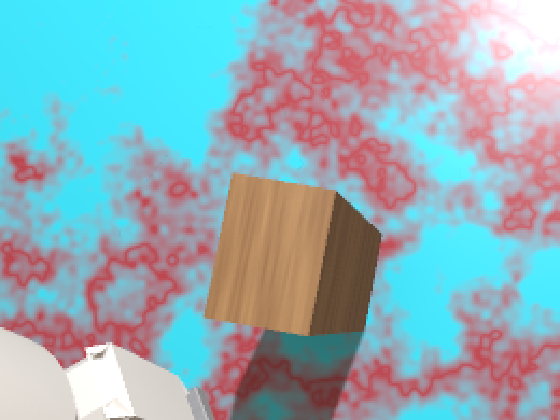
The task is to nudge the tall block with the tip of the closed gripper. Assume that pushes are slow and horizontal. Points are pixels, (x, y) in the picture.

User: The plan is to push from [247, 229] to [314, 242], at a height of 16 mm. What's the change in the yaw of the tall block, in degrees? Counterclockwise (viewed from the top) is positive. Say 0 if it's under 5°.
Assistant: -22

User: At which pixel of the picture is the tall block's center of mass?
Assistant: [311, 267]

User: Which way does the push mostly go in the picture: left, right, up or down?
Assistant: right
